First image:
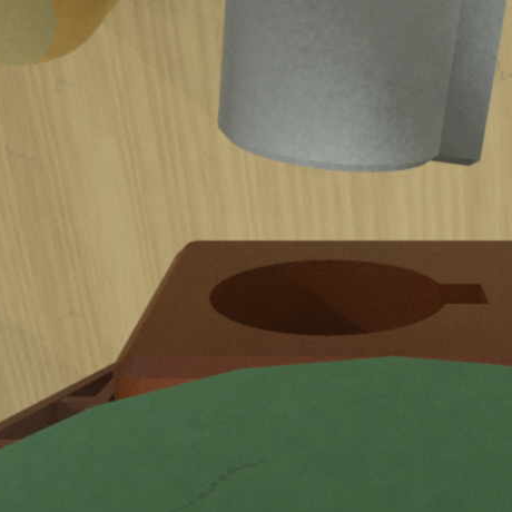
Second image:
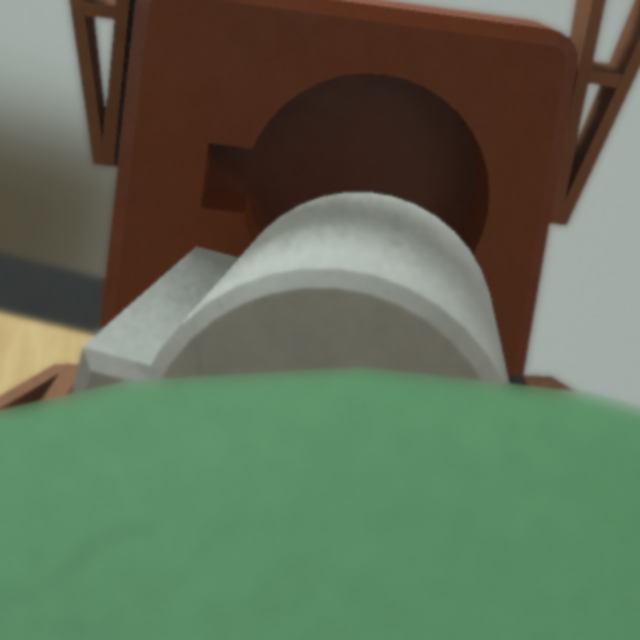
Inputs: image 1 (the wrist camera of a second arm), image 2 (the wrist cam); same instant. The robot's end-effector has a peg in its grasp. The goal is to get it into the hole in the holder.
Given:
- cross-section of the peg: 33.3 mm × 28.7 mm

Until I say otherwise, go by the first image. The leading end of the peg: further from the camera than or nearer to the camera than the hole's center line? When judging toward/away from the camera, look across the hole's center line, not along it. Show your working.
Tip at (330, 142), hole at (328, 293)
Gap along the axis ≈ 16.7 mm
Pushed straight in, it lands at (330, 267)
Its miss has a component of 25.9 px further from the camera
Scale that way ≈ 2.39 px/mm
Offset = 25.9 / 2.39 = 10.8 mm
Answer: Further
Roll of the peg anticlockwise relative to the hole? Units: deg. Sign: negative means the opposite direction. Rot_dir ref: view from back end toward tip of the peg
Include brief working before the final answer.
Across its tip, its midline runs from (211, 126) to (450, 158)
Matched to the hole, that would run from (209, 129) to (450, 155)
So it's rolled about 7° clockwise
Answer: -7
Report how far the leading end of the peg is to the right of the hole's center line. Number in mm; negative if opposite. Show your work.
Tip at (330, 142), hole at (328, 293)
Gap along the axis ≈ 16.7 mm
Pushed straight in, it lands at (330, 267)
Its miss has a component of 2.2 px to the right
Scale that way ≈ 7.85 px/mm
Offset = 2.2 / 7.85 = 0.3 mm
Answer: 0.3
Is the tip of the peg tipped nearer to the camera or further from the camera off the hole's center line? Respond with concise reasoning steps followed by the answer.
Tip at (330, 142)
10 mm back along its center line: (338, 63)
If it were straight, that would be at (329, 62)
The difference has a component of 0.6 px nearer to the camera
At about 0.78 px/mm, that's 0.6 / 0.78 = 0.8 mm
Its back end leans asin(0.8 / 10) = 5° that way, so its tip points further from the camera
Answer: Further
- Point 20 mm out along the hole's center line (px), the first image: (327, 130)
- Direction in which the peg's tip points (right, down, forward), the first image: [-0.11, 0.92, 0.37]
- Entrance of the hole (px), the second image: (366, 196)
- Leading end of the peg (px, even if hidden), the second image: (359, 323)
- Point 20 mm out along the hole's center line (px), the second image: (376, 233)
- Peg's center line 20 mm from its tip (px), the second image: (348, 363)
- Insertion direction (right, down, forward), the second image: [-0.02, -0.21, 0.98]
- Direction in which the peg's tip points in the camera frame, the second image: [0.08, -0.12, 0.99]
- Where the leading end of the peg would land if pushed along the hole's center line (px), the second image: (352, 285)
